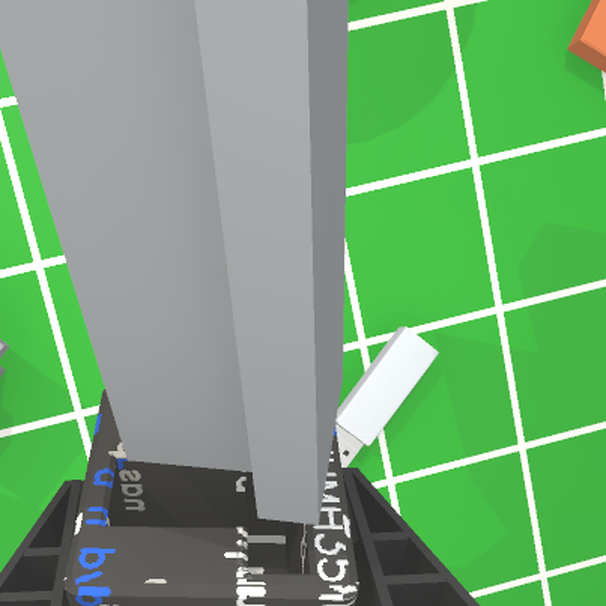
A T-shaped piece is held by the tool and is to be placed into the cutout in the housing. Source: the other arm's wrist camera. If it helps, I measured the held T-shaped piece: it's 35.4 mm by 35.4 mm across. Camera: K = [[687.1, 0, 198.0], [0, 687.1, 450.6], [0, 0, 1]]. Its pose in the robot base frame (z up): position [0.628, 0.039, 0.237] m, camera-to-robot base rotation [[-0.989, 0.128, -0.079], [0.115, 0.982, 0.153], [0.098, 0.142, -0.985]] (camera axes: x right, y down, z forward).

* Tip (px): (232, 436)
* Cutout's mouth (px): (206, 488)
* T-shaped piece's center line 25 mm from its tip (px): (216, 322)
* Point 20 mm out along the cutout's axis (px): (203, 409)
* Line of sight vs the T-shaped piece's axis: 46°
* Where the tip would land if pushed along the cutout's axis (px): (232, 474)

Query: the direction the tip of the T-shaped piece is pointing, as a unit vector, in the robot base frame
[-0.10, 0.80, -0.59]

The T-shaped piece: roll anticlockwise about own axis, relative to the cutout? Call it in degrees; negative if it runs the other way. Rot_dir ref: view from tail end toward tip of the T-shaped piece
-12

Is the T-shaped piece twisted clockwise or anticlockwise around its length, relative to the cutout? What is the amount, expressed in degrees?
12° clockwise

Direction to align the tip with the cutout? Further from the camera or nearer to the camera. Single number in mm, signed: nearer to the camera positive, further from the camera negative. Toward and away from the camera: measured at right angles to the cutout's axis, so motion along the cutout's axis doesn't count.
+3

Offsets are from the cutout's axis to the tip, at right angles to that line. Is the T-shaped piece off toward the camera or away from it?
away

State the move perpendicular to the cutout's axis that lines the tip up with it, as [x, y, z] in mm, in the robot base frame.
[5.4, 1.5, 1.9]

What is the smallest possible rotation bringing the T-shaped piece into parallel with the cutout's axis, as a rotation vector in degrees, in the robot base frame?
[-1, -4, -5]
